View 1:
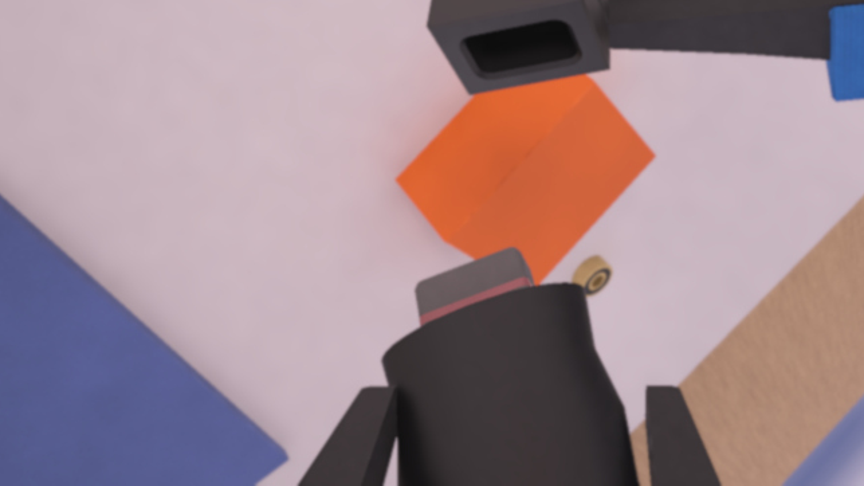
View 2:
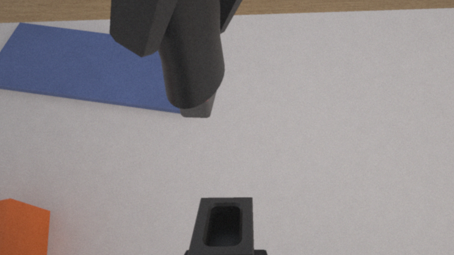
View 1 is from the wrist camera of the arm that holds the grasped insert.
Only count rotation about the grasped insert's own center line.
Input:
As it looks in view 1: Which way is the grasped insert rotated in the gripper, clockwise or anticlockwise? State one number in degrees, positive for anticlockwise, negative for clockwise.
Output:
12
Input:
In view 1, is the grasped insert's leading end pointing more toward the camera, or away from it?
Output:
away
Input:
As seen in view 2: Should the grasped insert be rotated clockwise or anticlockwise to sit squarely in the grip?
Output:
clockwise
